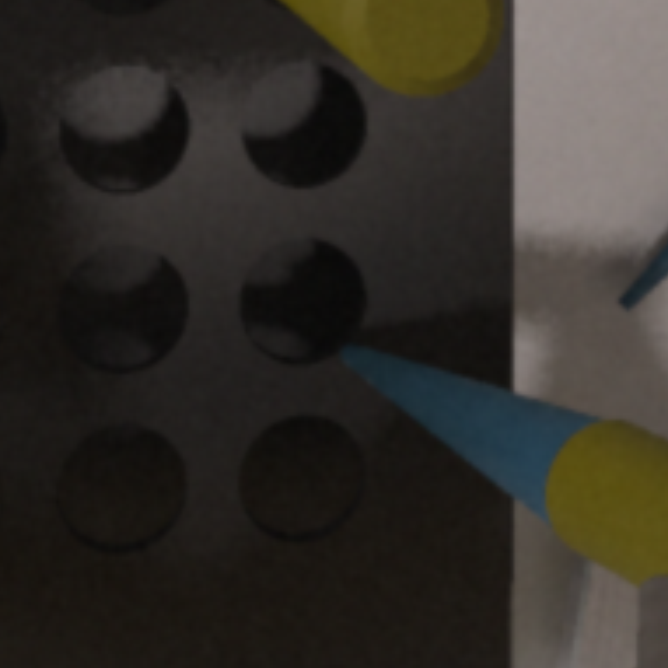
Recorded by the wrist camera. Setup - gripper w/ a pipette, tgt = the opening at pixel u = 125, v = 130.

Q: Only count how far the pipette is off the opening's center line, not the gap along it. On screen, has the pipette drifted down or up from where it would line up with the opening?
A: Down

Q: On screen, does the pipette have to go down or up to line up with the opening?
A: Up

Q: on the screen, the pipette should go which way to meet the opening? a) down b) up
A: b

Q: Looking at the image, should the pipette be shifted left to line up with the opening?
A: Yes

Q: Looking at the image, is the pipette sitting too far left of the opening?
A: No

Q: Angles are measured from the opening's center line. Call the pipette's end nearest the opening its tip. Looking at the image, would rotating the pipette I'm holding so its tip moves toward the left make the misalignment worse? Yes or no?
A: Yes
